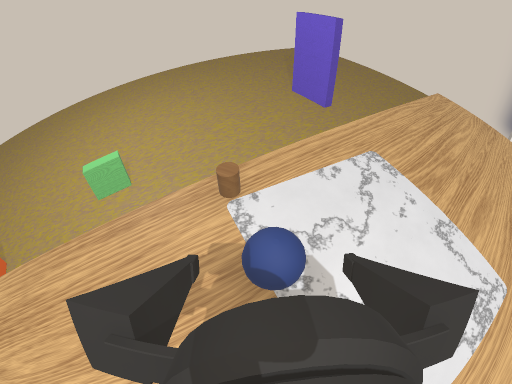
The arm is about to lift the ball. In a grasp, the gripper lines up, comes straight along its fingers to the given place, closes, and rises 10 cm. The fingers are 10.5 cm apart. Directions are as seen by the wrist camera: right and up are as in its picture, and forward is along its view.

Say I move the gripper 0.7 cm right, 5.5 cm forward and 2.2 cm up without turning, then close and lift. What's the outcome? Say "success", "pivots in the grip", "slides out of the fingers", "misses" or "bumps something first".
slides out of the fingers
